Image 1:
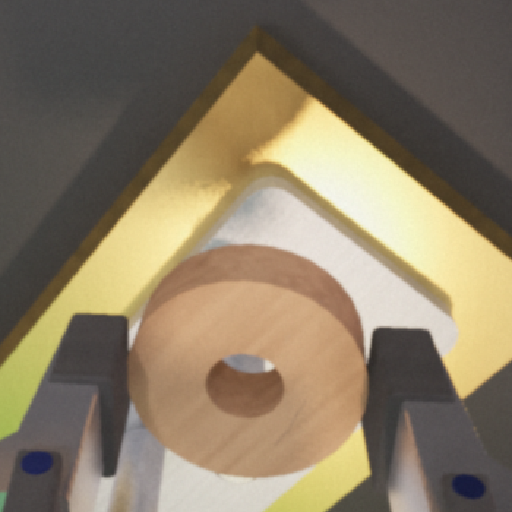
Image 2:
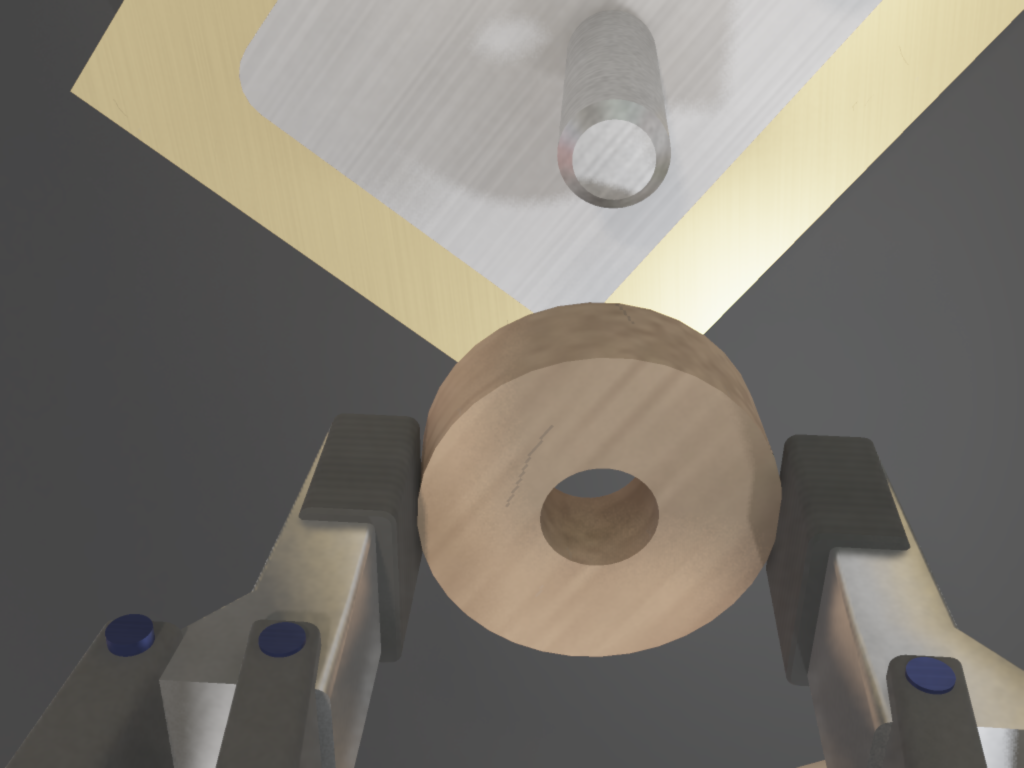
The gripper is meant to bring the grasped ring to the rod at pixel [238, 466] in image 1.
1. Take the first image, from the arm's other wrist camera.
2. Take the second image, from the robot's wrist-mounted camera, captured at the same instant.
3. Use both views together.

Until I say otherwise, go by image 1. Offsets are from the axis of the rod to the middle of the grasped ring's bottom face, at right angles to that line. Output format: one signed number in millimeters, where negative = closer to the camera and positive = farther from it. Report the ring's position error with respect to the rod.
-40.2
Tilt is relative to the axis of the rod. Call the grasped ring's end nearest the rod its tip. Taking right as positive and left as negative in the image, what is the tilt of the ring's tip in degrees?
5°
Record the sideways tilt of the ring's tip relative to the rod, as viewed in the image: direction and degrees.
Right, 5°
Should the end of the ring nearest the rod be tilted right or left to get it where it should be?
left
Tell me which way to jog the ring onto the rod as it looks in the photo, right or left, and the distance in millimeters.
Left, 2.7 millimeters
